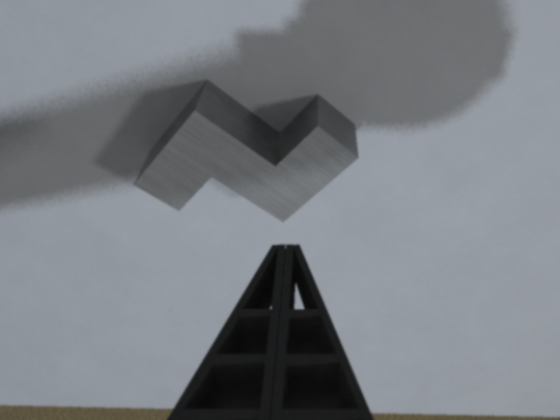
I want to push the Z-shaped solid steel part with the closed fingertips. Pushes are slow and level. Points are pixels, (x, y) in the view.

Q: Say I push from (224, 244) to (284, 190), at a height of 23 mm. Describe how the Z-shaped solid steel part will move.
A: It slides, and turns counterclockwise by about 25° (seen from above).
